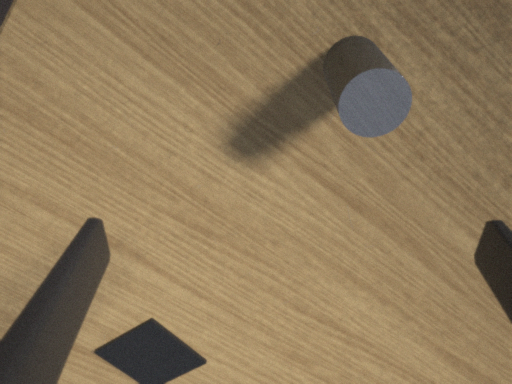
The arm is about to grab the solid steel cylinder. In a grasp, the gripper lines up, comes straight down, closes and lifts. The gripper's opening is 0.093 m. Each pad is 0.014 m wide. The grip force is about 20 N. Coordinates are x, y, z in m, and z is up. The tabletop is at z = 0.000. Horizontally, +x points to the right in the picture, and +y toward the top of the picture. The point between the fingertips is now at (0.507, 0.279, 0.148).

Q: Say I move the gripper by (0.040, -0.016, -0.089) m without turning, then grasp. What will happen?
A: The fingers miss it, and close on air.

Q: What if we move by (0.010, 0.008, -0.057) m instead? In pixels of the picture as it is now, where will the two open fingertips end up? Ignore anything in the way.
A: (178, 116) and (445, 117)

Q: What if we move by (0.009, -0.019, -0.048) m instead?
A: (181, 194) and (435, 195)
